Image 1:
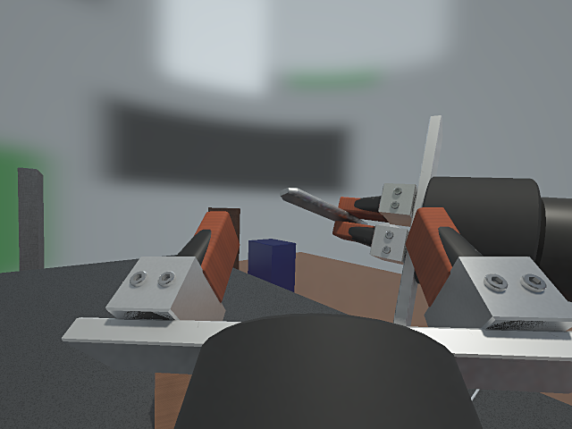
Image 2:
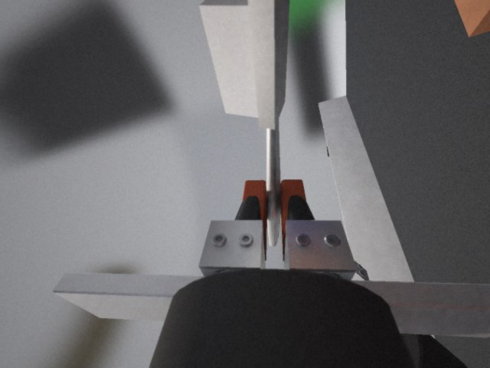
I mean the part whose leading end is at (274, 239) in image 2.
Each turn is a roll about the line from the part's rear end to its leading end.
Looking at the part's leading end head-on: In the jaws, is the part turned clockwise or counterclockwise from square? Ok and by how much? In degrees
counterclockwise, 16 degrees
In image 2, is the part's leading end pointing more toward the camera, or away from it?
away
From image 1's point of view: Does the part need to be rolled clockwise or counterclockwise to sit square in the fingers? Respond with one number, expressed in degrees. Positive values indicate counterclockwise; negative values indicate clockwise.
-16
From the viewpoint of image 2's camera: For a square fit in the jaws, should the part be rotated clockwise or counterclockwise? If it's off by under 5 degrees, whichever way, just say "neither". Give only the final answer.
counterclockwise
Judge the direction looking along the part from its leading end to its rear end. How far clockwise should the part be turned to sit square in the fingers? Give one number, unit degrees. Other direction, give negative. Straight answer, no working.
16
